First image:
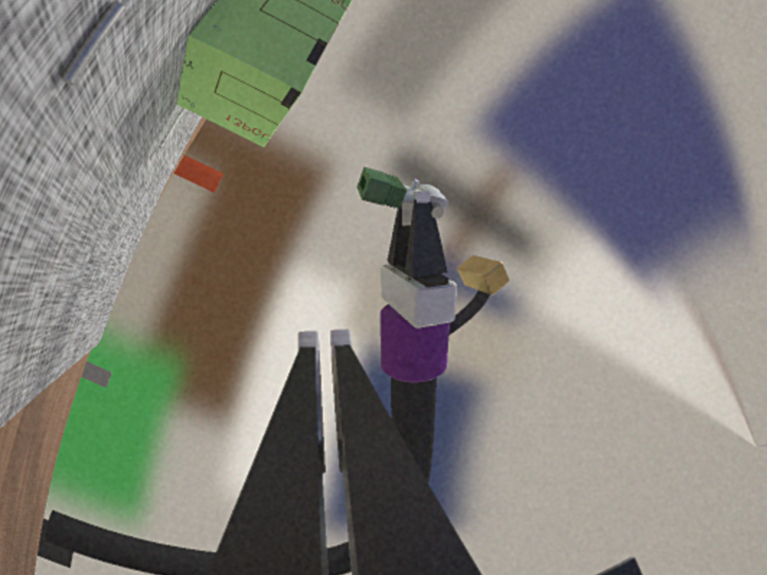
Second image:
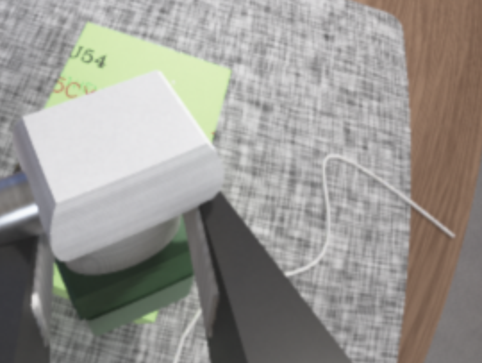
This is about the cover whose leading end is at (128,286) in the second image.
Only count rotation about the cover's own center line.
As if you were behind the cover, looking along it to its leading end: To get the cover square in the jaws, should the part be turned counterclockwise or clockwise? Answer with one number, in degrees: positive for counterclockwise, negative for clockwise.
-21

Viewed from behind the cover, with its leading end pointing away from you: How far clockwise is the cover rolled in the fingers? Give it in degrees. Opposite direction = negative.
-21

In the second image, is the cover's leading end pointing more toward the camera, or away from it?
away

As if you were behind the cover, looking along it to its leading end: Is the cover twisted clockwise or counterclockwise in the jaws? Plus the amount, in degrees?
21° counterclockwise
